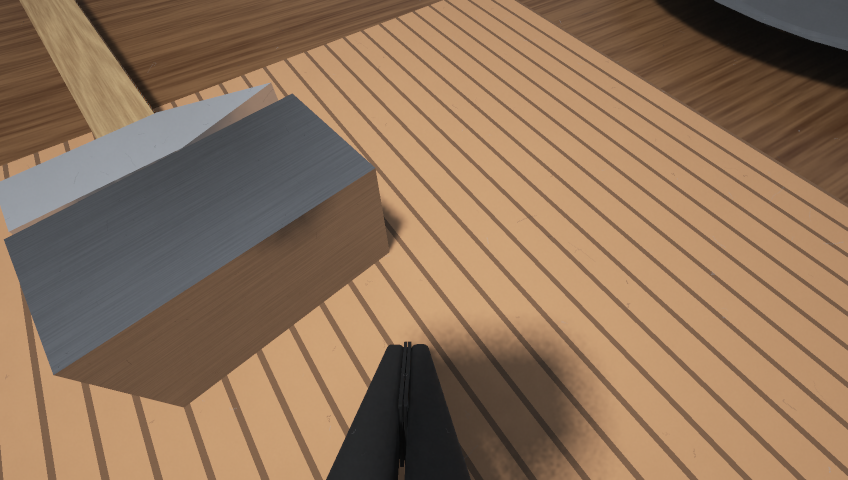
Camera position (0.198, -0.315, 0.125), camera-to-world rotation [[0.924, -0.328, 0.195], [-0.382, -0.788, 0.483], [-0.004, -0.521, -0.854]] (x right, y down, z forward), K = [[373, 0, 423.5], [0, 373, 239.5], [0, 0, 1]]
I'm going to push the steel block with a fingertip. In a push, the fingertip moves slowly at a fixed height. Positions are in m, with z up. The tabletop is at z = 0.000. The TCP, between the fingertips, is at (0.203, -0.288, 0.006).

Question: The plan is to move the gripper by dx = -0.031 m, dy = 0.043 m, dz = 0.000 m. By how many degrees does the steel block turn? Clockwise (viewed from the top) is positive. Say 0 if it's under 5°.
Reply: 0
